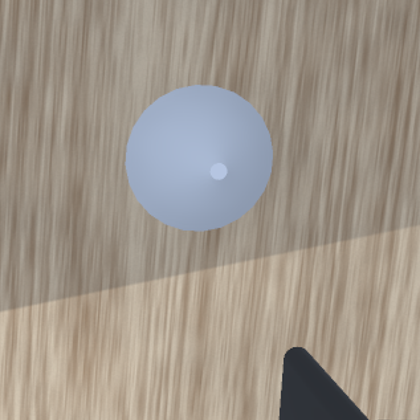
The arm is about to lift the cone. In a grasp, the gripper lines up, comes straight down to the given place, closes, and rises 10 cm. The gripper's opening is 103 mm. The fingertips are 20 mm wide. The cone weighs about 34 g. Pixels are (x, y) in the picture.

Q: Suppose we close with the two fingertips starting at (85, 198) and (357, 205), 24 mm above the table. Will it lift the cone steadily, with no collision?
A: No
